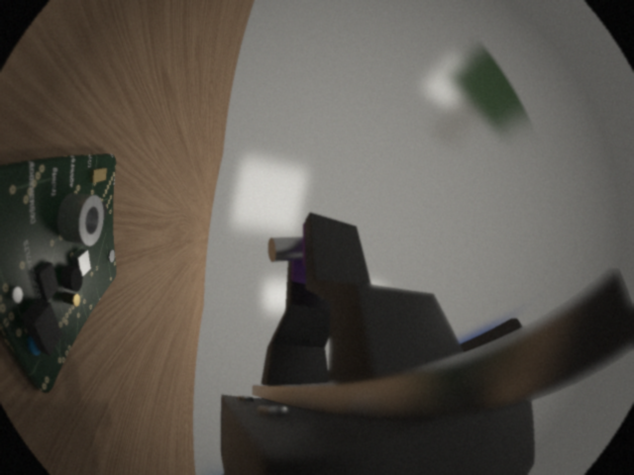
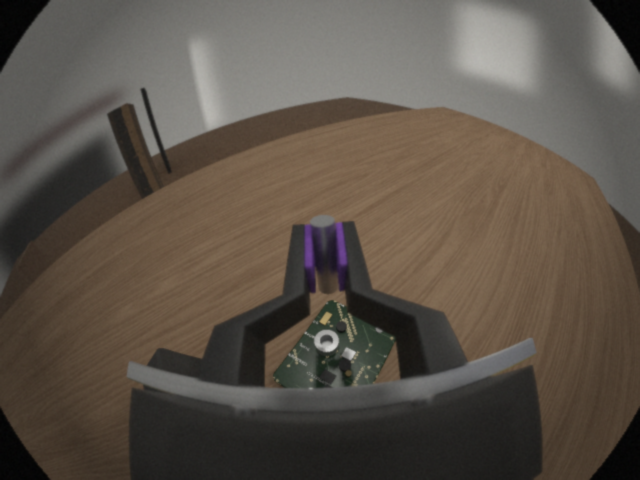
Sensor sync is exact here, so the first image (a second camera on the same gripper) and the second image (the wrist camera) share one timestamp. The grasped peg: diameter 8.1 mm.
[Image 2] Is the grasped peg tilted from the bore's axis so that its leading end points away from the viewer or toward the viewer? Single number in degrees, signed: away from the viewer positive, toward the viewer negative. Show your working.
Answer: If it were straight, the grasped peg would be seen about 35° from end-on
It's seen about 44° from end-on
Its tail end leans 44 - 35 = 9° away from the viewer, so its leading end points toward the viewer
=> -9
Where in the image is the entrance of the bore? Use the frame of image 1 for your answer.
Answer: (92, 220)
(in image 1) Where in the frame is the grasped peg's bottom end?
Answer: (271, 249)
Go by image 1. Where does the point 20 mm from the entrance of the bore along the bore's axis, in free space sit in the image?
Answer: (144, 228)
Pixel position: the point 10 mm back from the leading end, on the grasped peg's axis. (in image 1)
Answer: (299, 248)
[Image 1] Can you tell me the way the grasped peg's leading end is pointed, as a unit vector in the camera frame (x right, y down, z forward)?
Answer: [-0.86, 0.03, -0.50]
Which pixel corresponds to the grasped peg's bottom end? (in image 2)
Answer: (328, 287)
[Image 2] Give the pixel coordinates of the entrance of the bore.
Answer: (326, 340)
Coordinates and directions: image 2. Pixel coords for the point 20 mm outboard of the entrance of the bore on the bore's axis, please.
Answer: (324, 328)
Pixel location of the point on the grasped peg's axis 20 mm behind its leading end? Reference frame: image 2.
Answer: (324, 247)
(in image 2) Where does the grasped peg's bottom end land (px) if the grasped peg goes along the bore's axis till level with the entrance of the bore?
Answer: (331, 339)
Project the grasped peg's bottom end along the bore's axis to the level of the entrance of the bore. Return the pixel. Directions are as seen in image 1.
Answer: (95, 227)
